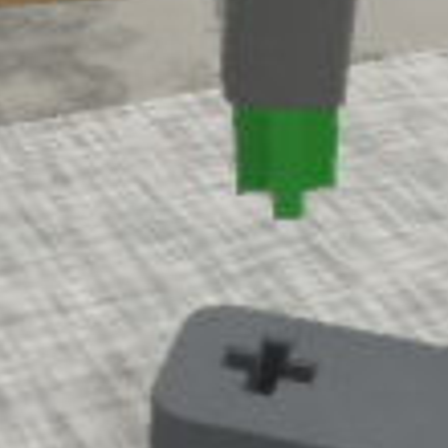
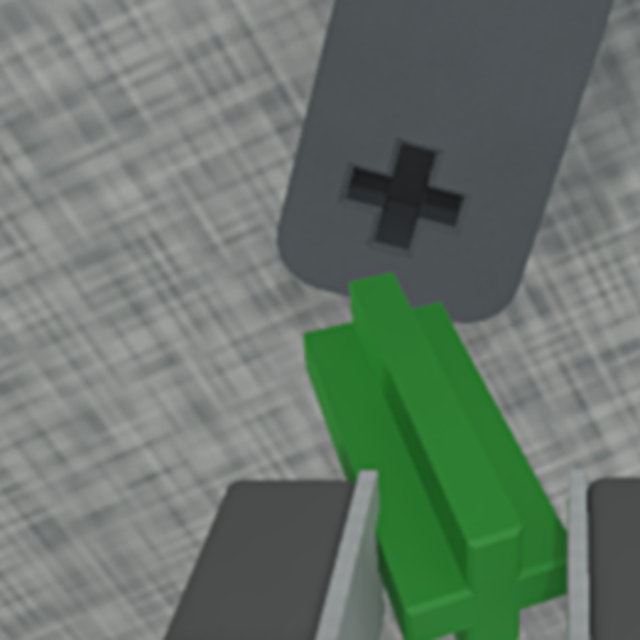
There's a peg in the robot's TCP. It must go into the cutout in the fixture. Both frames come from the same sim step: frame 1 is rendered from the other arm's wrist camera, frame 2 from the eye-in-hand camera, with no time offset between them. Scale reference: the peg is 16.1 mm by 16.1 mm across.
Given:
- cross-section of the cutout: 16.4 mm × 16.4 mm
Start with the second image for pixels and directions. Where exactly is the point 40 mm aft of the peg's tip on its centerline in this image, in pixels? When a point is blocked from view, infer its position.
(490, 592)
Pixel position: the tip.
(373, 331)
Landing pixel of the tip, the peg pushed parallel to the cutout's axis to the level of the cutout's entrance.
(405, 199)
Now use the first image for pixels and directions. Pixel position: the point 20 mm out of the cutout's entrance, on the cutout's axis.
(277, 268)
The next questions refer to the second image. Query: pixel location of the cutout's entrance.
(404, 199)
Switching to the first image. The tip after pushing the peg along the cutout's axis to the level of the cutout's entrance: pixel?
(268, 364)
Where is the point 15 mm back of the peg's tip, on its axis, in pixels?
(284, 120)
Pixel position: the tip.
(285, 181)
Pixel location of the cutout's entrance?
(267, 364)
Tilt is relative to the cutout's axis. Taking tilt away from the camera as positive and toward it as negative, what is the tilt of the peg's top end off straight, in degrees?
-22°
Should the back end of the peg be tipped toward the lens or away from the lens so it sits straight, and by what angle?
Away from the lens, 22°
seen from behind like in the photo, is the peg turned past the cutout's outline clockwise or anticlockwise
anticlockwise
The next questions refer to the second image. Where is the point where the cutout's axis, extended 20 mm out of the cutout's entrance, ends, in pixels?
(388, 264)
